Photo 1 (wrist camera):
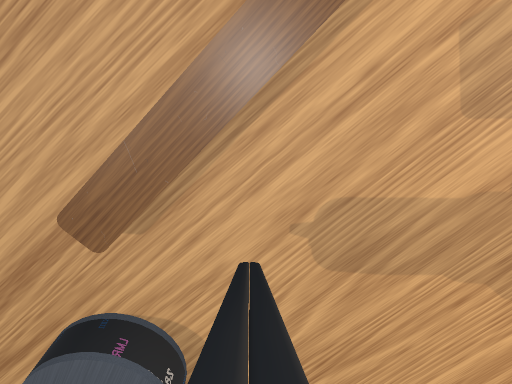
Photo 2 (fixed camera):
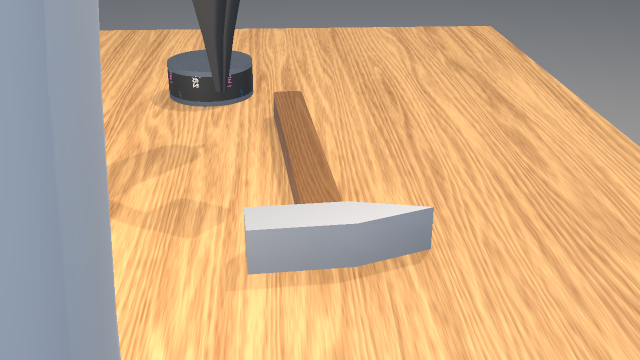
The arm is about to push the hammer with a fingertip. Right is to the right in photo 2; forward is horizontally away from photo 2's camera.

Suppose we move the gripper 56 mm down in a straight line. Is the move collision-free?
No
